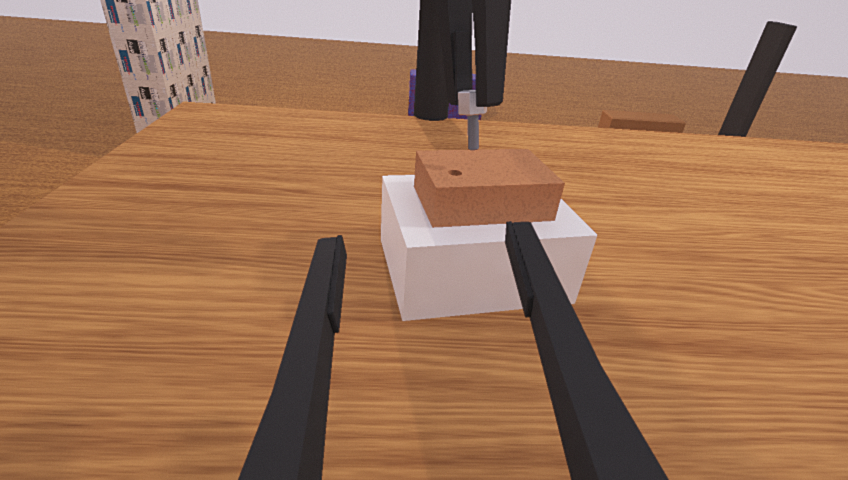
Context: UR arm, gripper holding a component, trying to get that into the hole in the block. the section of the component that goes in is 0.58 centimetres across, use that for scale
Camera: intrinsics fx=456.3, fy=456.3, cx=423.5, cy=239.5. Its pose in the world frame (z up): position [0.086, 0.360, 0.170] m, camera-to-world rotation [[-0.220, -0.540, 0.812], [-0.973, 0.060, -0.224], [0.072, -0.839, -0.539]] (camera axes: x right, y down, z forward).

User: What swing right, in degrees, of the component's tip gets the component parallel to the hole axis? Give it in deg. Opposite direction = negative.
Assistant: -9
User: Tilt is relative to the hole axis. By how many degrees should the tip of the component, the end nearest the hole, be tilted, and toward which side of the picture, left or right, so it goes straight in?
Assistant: 9° to the left
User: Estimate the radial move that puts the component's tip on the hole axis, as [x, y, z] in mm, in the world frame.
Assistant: [-3.2, 9.8, 0.0]
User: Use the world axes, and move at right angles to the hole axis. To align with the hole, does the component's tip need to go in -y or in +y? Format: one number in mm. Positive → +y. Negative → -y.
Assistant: 9.8
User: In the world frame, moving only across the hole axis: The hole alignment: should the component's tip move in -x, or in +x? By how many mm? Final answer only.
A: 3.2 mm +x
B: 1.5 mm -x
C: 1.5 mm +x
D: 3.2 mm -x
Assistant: D
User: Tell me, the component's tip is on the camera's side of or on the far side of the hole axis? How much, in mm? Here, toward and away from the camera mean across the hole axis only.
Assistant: 6.3 mm to the far side
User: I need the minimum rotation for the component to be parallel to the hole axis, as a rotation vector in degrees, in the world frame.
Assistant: [5, -13, 0]
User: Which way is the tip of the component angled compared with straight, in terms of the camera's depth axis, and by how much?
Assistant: Toward the camera, 11°
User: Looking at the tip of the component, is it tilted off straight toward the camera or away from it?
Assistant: Toward
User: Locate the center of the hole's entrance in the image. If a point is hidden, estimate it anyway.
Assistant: x=455, y=172
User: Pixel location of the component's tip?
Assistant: x=473, y=149
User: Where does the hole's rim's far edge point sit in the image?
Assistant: x=455, y=169
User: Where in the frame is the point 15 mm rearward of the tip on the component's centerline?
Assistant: x=473, y=120
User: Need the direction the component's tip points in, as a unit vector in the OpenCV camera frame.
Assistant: [0.06, 0.93, 0.36]
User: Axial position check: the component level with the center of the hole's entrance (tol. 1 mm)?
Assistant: No
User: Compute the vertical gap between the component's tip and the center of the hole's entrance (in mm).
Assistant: 11.5
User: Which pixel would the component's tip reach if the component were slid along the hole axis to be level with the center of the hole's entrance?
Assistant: x=470, y=169
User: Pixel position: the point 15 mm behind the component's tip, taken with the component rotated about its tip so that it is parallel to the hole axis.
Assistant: x=477, y=121
